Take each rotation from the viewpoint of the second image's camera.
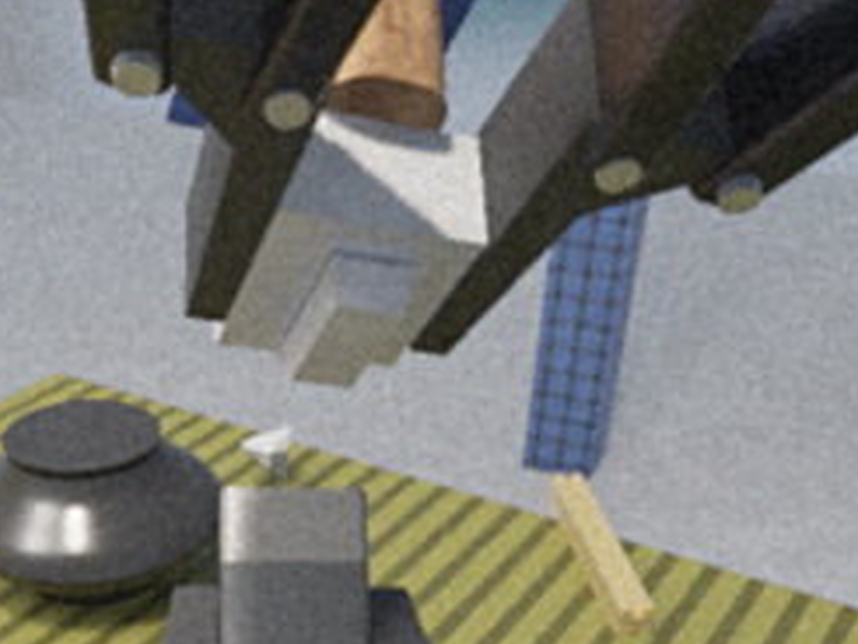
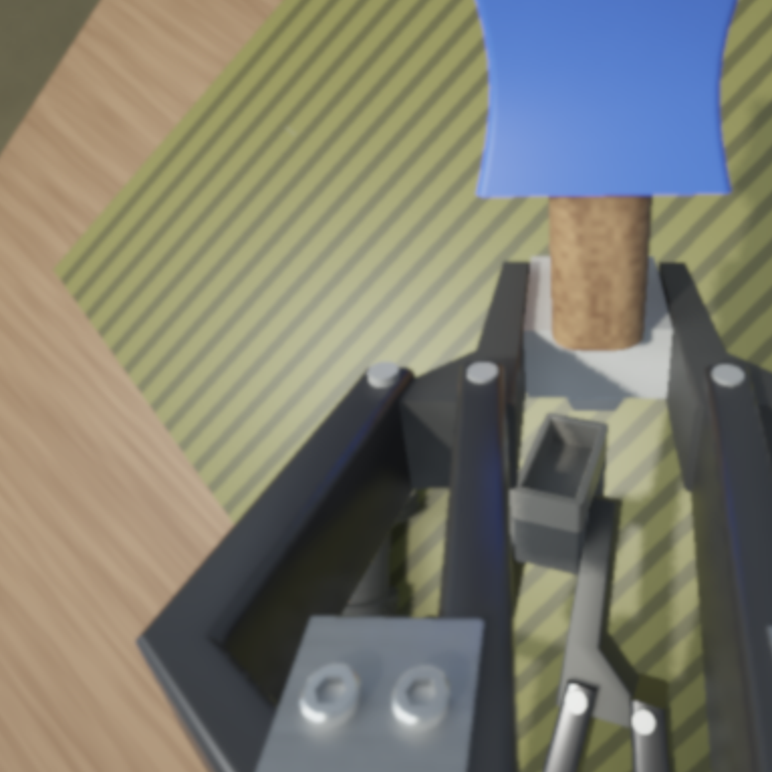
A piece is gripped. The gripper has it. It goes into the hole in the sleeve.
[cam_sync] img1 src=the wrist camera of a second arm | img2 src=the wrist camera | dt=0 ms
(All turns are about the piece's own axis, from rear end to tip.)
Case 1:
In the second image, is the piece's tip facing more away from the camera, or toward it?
away
